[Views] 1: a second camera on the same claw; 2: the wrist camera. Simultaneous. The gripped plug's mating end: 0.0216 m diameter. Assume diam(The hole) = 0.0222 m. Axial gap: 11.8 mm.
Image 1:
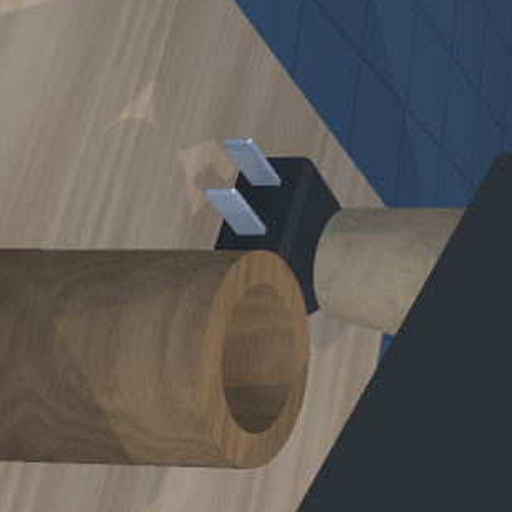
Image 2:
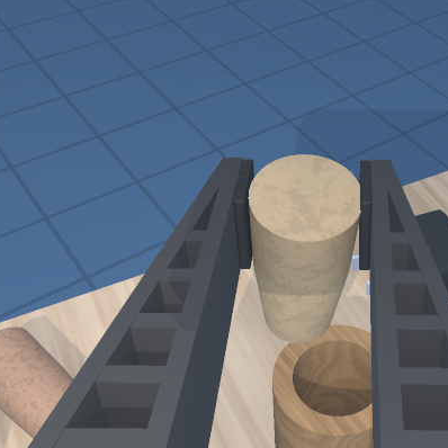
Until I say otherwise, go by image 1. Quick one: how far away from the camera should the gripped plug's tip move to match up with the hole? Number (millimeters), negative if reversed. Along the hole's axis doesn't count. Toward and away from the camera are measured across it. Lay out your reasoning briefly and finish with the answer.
Image 1: leading end at (343,263), hole at (260,358)
Image 2: leading end at (298,313), hole at (337,376)
Let g be the gap along the axis, d the offset away from image 1's camera, and s the offset downward in image 1
s ≈ -14.2 mm
In image 1 it looks 10.7 mm out along the axis: 0.89 g + 0.46 d + 0.02 s = 10.7
In image 2 it looks -10.5 mm across the axis (right is positive): 0.61 d + 0.79 s = -10.5
Solving: g = 11.7 mm, d = 1.2 mm
So: -1.2
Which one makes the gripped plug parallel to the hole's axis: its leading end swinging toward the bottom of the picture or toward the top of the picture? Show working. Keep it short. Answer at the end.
Leading end at (343,263)
10 mm back along its center line: (405,271)
If it were straight, that would be at (408,264)
The difference has a component of 8.0 px toward the bottom of the picture
At about 6.8 px/mm, that's 8.0 / 6.8 = 1.2 mm
Its rear end leans asin(1.2 / 10) = 7° that way, so its leading end points toward the top of the picture
So: down
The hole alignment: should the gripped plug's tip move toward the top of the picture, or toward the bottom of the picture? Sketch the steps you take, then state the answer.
Leading end at (343,263), hole at (260,358)
Gap along the axis ≈ 11.8 mm
Pushed straight in, it lands at (268,263)
Its miss has a component of 95.4 px toward the top of the picture
Scale that way ≈ 6.73 px/mm
Offset = 95.4 / 6.73 = 14.2 mm
So: down
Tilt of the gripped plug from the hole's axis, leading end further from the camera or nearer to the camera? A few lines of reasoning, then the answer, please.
If it were straight, the gripped plug would be seen about 66° from end-on
It's seen about 62° from end-on
Its rear end leans 66 - 62 = 4° nearer to the camera, so its leading end points further from the camera
So: further
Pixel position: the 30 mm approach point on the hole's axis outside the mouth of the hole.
(457,361)
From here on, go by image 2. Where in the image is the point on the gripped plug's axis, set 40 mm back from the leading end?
(305,210)
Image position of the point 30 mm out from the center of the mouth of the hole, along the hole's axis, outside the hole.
(342,297)
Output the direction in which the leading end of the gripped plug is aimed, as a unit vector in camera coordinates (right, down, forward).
[-0.10, 0.65, 0.75]
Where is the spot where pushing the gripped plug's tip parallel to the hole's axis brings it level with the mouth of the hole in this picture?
(298,342)
